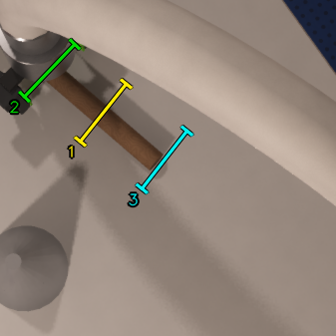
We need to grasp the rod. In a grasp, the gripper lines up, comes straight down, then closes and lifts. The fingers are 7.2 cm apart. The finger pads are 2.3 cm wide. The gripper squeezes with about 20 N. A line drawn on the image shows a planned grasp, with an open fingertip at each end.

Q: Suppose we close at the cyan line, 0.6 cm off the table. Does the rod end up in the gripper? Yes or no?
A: Yes
